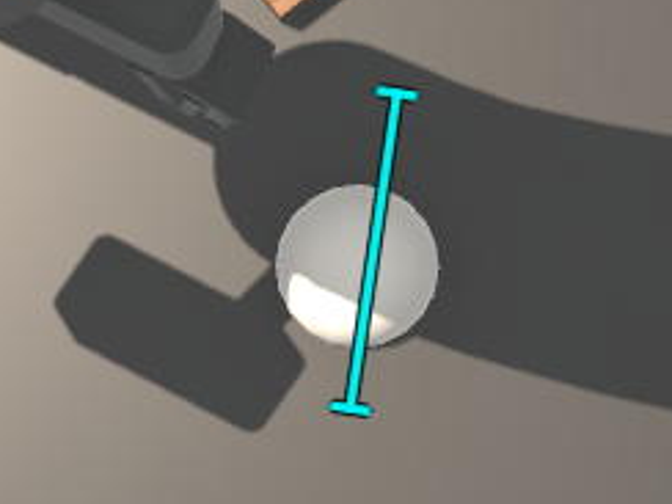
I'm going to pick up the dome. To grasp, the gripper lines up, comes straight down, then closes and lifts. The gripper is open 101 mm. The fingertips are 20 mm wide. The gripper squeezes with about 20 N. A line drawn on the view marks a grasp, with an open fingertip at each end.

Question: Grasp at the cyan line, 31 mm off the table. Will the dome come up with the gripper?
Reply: No
